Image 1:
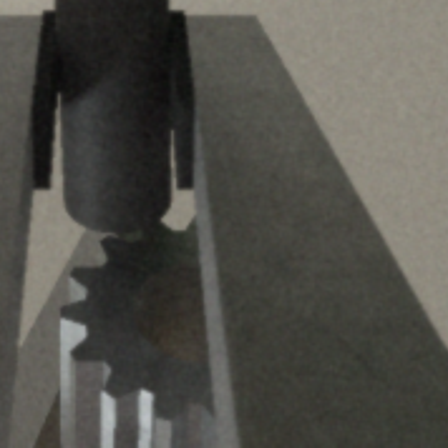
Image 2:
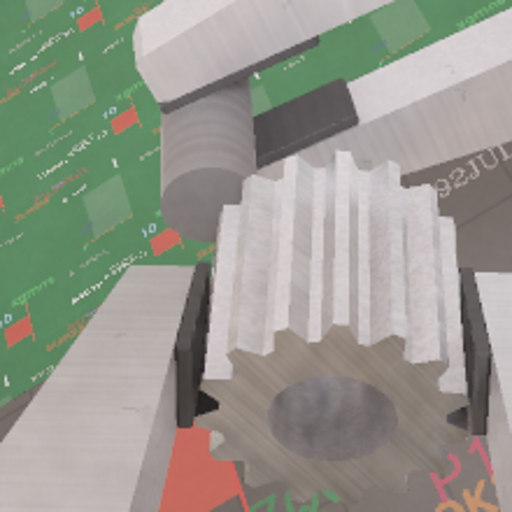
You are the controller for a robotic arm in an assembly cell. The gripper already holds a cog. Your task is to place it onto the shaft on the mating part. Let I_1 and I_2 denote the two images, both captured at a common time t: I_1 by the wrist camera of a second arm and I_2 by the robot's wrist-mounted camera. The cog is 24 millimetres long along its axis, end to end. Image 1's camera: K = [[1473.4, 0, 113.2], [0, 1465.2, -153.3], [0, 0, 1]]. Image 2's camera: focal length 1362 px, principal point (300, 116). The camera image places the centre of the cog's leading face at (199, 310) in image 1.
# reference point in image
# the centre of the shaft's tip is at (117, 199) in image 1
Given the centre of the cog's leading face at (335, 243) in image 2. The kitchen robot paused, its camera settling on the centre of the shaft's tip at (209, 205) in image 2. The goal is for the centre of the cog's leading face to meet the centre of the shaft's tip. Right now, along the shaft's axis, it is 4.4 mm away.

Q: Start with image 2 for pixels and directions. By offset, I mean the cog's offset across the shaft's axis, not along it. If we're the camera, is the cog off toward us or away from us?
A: away from us

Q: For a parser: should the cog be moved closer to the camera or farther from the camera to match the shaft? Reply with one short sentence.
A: It should be moved closer to the camera.

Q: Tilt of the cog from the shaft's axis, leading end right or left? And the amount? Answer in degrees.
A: Right, 6°

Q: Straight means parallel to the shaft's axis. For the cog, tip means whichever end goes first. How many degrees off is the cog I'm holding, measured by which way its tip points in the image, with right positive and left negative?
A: 6°

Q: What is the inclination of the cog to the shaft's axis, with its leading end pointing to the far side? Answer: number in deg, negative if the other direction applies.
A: 0

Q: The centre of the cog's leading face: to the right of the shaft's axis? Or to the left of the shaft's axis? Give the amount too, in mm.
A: Right, 13 mm

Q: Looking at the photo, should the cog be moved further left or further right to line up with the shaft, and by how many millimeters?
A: Further left, 13 mm
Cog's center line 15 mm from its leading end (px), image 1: (193, 422)
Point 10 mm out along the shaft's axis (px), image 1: (120, 280)
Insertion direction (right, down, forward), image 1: [-0.02, -0.92, -0.39]
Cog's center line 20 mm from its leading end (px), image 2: (332, 388)
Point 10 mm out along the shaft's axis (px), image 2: (211, 270)
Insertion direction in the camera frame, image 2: [-0.07, -0.61, 0.79]
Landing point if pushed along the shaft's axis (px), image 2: (331, 216)
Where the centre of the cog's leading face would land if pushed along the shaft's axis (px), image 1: (198, 272)
